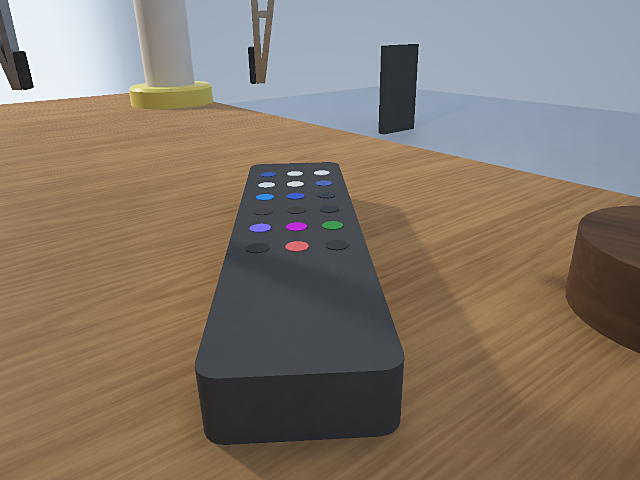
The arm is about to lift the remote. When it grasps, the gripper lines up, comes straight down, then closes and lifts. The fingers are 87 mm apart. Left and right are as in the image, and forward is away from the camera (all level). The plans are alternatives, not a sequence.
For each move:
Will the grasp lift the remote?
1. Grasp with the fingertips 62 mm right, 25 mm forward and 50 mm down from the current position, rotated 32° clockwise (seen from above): No.
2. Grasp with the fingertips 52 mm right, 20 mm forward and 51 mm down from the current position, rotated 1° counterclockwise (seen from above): Yes.
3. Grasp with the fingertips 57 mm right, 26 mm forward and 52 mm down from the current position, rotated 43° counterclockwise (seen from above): No.
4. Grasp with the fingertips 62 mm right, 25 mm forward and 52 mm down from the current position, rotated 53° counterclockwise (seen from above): No.
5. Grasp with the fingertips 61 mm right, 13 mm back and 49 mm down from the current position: Yes.
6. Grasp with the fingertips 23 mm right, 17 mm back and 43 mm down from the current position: No.
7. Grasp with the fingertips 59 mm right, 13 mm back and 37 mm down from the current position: No.
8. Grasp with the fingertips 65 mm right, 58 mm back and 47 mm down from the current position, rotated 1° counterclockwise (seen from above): Yes.
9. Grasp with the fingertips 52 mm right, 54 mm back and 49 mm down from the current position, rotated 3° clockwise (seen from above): Yes.
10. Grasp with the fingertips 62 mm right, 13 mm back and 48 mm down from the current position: Yes.
